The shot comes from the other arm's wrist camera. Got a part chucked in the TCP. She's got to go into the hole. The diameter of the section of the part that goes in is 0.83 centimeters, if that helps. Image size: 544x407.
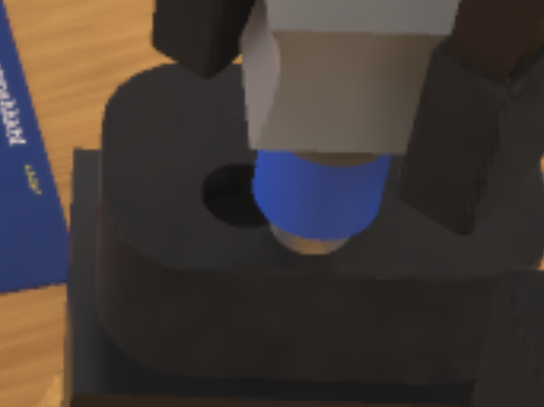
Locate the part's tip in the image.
[309, 224]
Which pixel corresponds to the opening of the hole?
[243, 195]
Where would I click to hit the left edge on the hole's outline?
[201, 186]
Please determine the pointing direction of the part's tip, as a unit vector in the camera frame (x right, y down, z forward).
[0.00, 0.71, 0.70]
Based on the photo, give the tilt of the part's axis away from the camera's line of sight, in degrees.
40.6
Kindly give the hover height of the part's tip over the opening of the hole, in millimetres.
2.3
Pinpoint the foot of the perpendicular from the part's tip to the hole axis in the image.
[245, 180]
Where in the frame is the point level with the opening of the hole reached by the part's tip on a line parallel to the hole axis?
[306, 238]
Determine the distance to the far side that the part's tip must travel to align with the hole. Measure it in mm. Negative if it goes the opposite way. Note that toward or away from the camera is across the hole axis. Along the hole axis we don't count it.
4.1
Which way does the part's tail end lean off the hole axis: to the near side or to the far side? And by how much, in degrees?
0.0°
